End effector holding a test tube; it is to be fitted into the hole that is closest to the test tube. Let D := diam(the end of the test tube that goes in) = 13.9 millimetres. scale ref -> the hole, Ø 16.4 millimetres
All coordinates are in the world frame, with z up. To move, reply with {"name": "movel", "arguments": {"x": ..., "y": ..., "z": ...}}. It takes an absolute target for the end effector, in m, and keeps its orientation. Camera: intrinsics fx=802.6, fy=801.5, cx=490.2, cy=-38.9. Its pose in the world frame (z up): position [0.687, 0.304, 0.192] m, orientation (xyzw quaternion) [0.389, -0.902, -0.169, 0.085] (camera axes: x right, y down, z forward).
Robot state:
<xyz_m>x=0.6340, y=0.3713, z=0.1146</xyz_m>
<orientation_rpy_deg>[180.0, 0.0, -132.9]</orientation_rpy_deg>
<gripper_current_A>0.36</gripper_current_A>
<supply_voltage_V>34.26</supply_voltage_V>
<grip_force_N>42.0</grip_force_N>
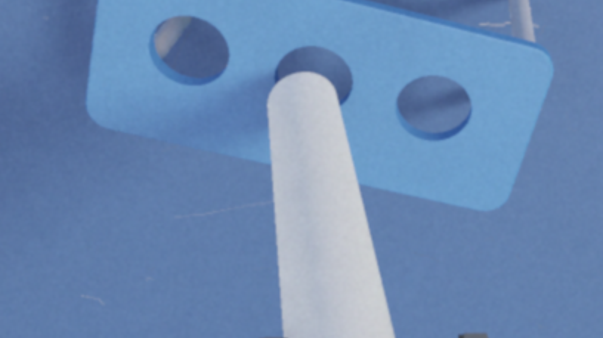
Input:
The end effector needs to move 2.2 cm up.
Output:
{"name": "movel", "arguments": {"x": 0.6340, "y": 0.3713, "z": 0.1366}}
